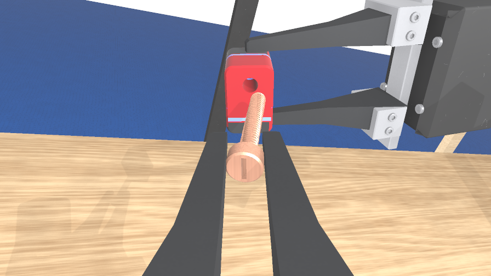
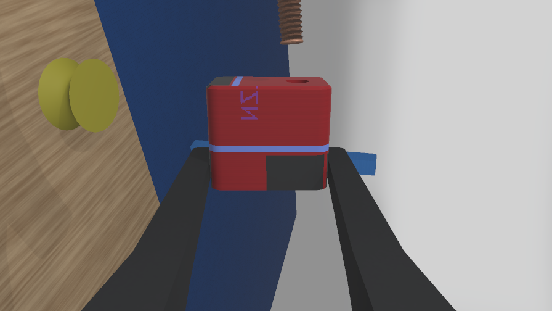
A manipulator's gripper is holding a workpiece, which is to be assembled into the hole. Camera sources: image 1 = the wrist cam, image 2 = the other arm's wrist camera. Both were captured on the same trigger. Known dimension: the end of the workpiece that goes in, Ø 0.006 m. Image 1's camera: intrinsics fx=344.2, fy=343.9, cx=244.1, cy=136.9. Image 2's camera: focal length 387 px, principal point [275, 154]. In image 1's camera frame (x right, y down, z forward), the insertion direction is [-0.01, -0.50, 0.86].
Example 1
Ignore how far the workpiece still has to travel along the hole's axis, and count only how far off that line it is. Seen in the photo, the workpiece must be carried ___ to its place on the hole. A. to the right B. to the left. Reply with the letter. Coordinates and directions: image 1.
B
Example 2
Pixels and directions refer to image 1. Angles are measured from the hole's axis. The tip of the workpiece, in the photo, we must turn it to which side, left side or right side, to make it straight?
left
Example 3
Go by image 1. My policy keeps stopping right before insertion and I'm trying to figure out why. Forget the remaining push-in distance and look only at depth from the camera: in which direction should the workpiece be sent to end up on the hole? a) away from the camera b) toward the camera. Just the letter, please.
b
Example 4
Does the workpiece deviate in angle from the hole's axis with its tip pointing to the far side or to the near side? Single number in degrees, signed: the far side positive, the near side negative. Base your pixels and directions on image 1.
-4
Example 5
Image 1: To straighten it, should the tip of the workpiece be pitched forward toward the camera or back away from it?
The tip should be pitched back away from the camera.
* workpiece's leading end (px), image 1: [258, 98]
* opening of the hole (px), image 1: [250, 85]
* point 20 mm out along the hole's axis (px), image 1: [251, 106]
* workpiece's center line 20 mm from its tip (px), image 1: [252, 126]
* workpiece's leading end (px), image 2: [291, 43]
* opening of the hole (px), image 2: [297, 81]
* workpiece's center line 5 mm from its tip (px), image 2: [290, 22]
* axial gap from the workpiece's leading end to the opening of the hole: 9.6 mm
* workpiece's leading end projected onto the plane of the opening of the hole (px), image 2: [291, 82]
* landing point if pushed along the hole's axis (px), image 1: [257, 89]
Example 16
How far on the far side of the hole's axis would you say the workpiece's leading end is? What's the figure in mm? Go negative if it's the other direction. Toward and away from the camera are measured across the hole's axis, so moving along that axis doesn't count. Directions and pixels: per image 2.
-3.0
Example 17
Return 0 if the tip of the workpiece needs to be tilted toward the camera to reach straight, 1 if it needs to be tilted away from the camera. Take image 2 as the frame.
1
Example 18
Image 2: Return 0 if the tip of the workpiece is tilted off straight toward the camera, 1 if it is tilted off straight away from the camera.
0
